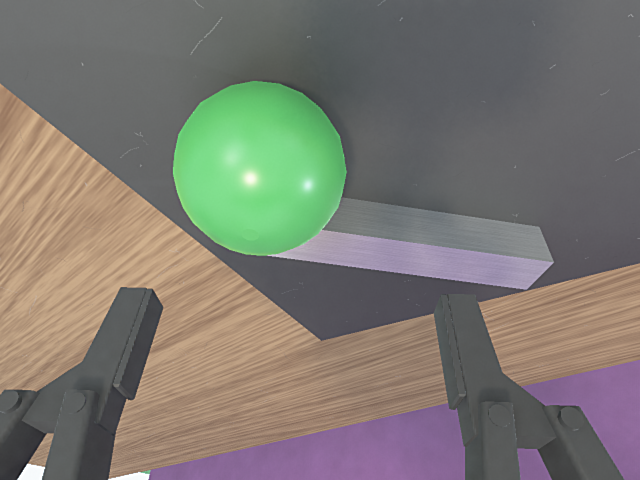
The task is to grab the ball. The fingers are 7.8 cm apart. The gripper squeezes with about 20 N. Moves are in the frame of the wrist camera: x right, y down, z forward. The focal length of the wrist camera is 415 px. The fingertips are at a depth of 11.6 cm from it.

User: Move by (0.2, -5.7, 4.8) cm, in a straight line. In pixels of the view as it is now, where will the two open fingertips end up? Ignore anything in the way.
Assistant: (211, 138) and (408, 140)

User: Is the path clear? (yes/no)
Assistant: no

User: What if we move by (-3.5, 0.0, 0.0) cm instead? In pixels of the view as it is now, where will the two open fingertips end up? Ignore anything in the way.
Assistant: (36, 297) and (311, 303)

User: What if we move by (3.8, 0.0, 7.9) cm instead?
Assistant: (304, 274) and (470, 277)

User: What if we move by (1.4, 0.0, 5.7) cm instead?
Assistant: (244, 278) and (431, 282)

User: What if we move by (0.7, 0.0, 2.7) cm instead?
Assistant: (207, 286) and (433, 291)
